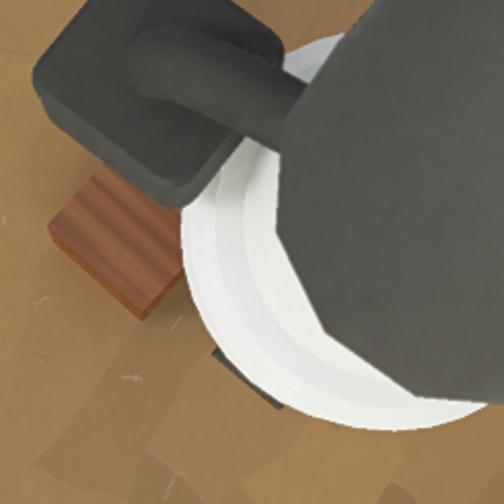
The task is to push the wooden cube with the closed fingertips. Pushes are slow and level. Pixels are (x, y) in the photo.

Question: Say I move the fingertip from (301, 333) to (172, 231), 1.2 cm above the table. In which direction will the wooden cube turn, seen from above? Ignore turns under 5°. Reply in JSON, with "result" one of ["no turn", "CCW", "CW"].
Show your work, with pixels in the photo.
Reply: In the photo, it goes mostly left.
The center of mass is at (137, 229).
The push's line passes above the center of mass.
Pushing left, above the center of mass, turns it counterclockwise.
Answer: {"result": "CCW"}
